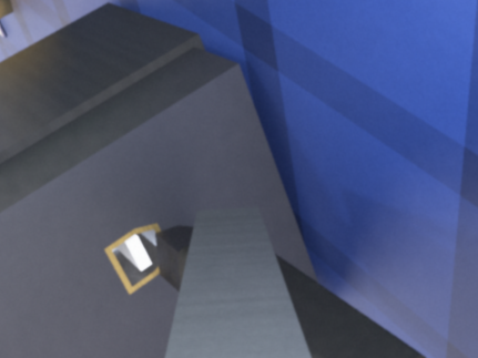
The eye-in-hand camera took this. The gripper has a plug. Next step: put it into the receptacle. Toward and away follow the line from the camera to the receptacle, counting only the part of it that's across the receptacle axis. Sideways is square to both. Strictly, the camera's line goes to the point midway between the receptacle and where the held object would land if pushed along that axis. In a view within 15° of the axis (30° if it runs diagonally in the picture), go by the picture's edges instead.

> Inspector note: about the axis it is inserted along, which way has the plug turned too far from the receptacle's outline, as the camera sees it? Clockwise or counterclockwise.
clockwise
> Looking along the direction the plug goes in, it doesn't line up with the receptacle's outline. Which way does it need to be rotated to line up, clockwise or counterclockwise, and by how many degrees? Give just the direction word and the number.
counterclockwise 18
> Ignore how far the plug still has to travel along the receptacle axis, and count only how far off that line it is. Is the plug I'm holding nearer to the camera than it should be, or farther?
It's farther than it should be.
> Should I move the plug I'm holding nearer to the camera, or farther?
I should move it nearer.
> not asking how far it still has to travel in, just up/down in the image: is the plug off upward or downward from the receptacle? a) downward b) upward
b
